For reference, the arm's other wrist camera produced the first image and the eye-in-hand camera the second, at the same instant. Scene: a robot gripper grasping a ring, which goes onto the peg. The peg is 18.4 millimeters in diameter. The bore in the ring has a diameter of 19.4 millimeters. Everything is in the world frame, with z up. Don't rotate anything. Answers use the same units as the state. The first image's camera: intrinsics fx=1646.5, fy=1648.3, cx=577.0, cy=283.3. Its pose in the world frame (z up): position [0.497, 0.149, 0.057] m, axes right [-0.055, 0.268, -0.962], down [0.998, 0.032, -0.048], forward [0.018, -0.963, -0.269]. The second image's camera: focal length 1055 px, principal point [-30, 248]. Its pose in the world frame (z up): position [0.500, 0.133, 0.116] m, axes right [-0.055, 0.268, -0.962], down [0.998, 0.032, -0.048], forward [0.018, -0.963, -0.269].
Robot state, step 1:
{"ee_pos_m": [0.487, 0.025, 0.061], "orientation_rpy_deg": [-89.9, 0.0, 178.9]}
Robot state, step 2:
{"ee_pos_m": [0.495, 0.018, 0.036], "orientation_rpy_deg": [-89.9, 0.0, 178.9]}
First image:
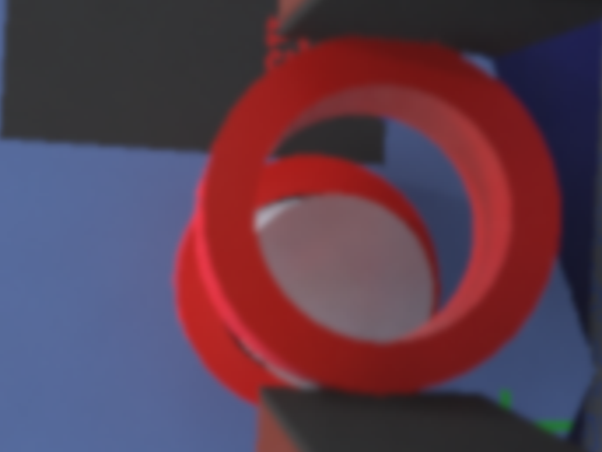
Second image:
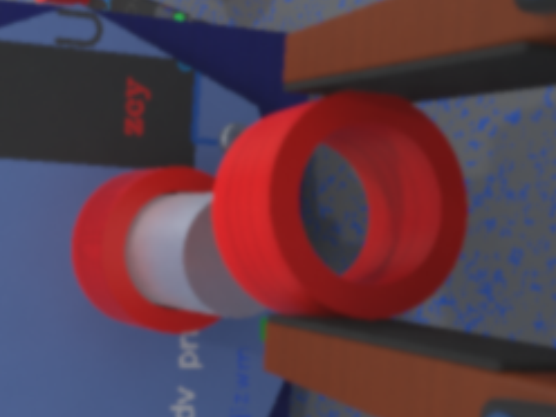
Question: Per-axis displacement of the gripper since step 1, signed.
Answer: [0.008, -0.007, -0.025]
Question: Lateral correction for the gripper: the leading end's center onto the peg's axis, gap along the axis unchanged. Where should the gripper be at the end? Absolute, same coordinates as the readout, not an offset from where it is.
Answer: [0.501, 0.018, 0.036]
